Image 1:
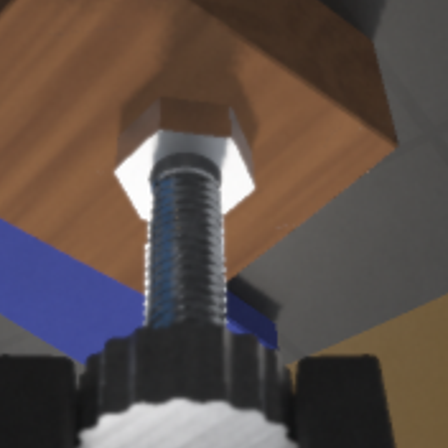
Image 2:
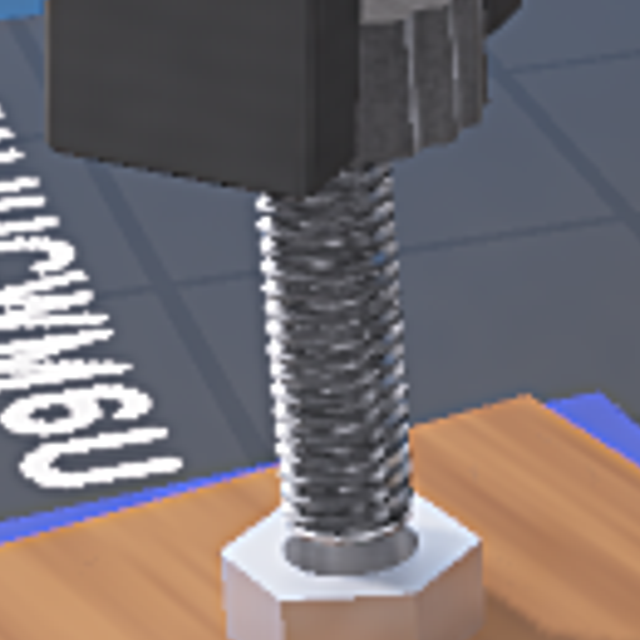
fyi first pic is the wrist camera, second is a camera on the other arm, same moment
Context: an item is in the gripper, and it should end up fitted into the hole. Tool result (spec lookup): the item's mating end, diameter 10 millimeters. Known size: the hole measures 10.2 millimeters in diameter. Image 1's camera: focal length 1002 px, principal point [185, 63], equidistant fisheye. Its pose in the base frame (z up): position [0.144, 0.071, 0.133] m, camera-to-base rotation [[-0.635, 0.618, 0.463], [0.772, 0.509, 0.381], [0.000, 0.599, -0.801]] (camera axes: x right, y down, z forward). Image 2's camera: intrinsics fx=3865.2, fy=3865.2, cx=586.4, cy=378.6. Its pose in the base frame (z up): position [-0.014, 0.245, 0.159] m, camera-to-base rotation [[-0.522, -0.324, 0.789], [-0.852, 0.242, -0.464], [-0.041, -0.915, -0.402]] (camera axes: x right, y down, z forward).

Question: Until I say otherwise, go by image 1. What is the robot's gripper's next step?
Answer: It's lined up and straight, so push it straight in.
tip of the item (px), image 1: [185, 191]
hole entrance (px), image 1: [185, 180]
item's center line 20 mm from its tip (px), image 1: [185, 306]
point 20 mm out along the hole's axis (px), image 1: [185, 292]
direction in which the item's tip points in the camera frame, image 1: [0.00, -0.60, 0.80]
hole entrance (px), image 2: [350, 546]
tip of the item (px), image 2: [349, 518]
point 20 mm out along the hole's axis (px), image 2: [332, 296]
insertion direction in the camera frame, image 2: [0.04, 0.91, 0.40]
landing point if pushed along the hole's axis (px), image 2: [351, 546]
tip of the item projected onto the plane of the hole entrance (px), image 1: [185, 180]

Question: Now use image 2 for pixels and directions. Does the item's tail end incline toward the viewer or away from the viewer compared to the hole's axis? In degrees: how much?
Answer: 0°
